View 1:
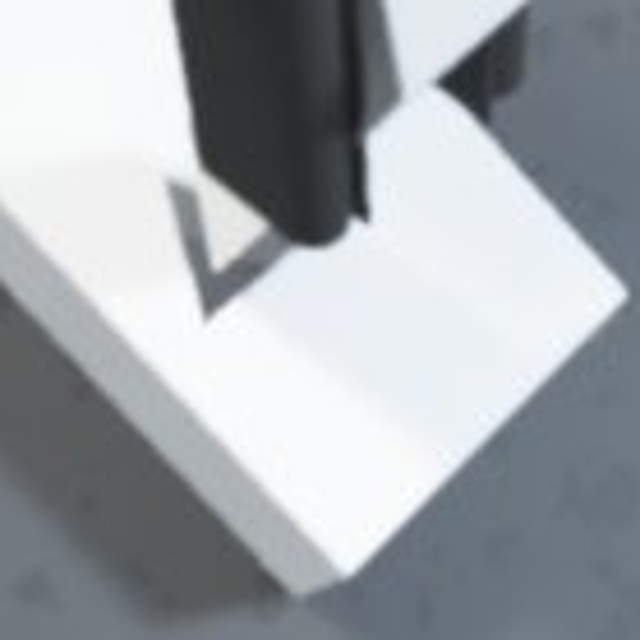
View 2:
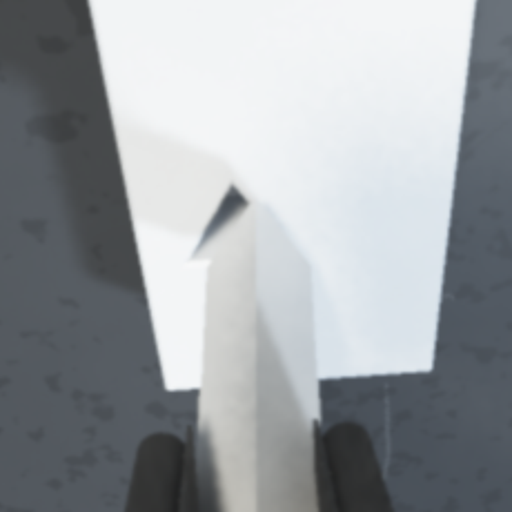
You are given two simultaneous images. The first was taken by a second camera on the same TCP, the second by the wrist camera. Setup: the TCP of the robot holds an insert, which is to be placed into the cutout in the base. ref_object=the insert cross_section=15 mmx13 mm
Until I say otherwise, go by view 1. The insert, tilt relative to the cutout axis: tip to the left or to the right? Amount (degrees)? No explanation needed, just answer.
Left, 0.1 degrees

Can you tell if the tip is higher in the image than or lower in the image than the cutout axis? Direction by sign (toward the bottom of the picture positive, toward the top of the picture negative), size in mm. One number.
-4.0

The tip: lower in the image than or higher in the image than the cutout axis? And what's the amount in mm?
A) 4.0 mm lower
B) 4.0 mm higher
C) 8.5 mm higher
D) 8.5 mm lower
B

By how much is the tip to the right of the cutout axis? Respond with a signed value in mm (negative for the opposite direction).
0.0
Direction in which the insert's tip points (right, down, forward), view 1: [-0.32, 0.12, 0.94]
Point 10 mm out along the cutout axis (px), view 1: (251, 216)
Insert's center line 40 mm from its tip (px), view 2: (258, 491)
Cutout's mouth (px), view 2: (237, 237)
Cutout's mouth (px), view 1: (228, 244)
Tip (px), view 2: (257, 242)
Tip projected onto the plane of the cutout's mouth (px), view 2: (256, 220)

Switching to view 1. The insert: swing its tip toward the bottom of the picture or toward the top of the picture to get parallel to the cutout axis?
Down

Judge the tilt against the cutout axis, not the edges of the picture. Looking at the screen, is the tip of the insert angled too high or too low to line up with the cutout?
Too high
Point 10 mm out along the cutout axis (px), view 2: (239, 284)
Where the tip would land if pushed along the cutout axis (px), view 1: (230, 207)
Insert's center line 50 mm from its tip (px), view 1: (388, 41)
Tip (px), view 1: (240, 193)
